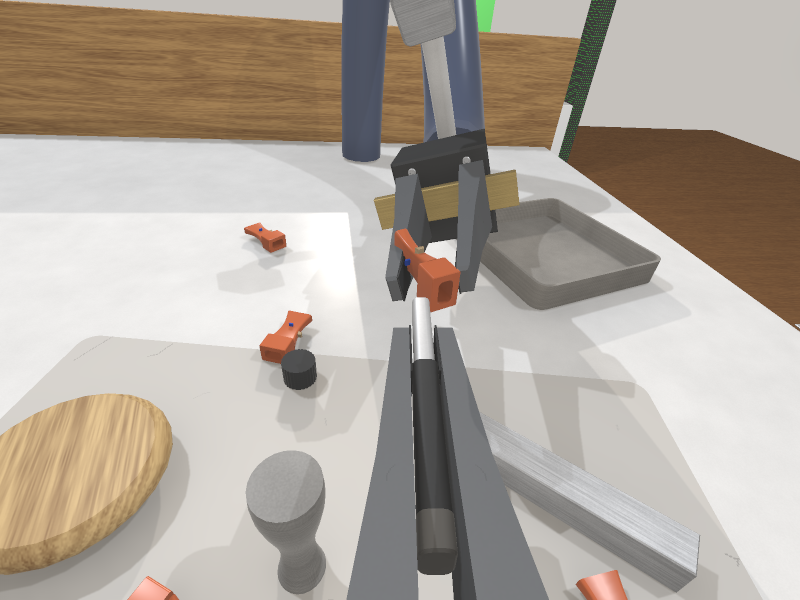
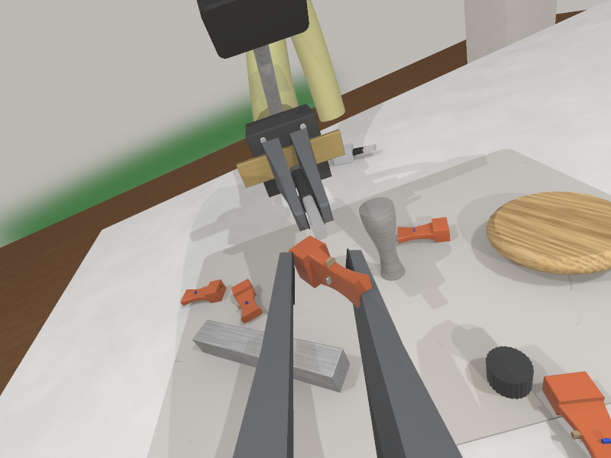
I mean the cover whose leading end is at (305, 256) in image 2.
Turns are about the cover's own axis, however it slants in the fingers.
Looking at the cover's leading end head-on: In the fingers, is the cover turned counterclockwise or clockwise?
Clockwise

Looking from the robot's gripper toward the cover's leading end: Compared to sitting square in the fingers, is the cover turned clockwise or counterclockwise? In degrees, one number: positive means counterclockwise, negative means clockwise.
20

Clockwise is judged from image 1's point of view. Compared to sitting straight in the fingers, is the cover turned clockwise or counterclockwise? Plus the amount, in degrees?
20° clockwise
